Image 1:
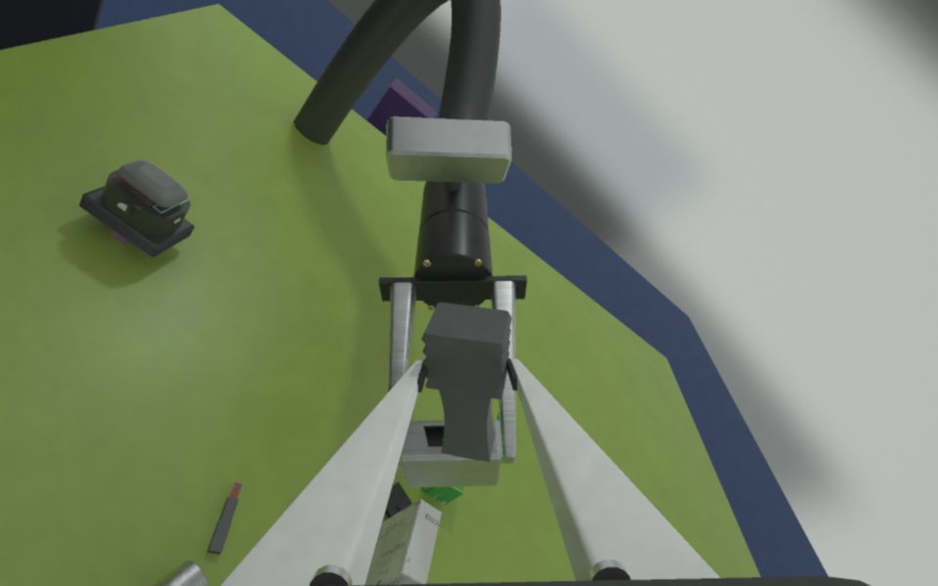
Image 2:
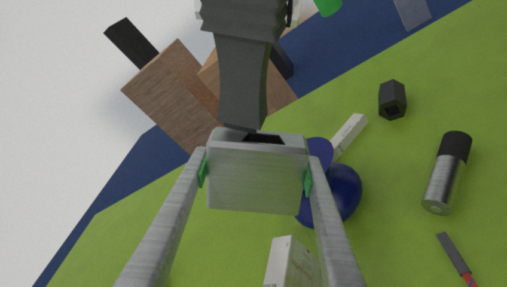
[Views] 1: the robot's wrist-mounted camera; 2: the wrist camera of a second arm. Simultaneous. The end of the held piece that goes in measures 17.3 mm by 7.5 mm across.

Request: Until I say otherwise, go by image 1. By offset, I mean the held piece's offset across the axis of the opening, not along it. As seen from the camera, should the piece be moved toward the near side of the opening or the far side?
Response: far
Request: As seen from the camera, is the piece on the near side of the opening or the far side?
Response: near
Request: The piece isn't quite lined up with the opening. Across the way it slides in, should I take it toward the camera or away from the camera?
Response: away
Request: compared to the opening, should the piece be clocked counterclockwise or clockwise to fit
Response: counterclockwise
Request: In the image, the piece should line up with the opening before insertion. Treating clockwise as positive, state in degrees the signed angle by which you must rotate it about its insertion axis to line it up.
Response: -13°
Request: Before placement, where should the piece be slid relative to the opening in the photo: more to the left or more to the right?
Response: It should be slid more to the left.
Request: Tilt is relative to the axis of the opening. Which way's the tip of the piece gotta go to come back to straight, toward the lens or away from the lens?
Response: Away
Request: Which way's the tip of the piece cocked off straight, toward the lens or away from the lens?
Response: Toward
